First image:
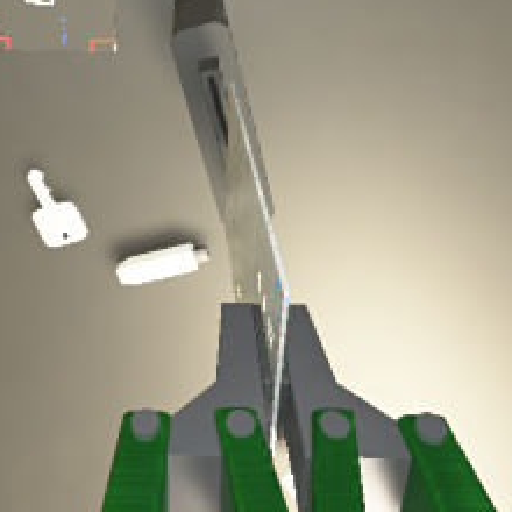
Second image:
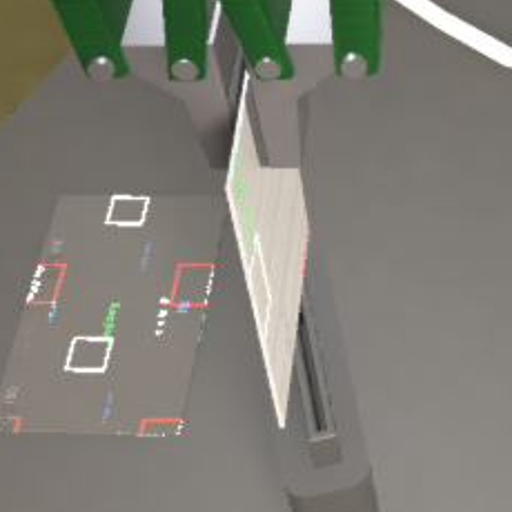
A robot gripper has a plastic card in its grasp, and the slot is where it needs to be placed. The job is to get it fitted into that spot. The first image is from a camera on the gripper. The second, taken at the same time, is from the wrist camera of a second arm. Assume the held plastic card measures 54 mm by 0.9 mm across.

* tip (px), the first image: (228, 158)
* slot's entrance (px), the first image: (231, 155)
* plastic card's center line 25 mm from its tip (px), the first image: (237, 206)
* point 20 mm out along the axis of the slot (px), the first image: (236, 188)
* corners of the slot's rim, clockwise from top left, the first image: (208, 81), (213, 79), (252, 222), (247, 223)
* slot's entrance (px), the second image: (301, 330)
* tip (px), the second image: (295, 324)
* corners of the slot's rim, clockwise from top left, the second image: (282, 245), (288, 243), (323, 425), (316, 427)
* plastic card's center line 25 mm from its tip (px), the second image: (283, 262)
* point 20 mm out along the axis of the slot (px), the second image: (289, 278)
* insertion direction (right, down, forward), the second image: [0.05, 0.66, 0.75]
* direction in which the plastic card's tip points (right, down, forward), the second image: [0.01, 0.63, 0.78]
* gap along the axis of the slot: 2.3 mm
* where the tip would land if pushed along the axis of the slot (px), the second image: (296, 330)
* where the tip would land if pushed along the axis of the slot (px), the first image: (227, 155)

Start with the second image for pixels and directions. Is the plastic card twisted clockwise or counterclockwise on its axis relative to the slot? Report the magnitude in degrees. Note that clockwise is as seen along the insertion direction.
15° clockwise

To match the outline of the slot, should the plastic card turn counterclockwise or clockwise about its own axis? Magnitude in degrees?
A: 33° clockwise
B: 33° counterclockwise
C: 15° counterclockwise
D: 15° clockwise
C

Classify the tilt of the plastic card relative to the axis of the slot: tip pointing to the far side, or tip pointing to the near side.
far side

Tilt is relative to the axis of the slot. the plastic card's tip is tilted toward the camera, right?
no

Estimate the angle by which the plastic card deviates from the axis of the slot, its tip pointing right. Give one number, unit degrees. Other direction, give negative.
-2

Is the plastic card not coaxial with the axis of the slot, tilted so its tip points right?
no

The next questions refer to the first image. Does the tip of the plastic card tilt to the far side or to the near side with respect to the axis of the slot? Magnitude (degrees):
3° to the near side
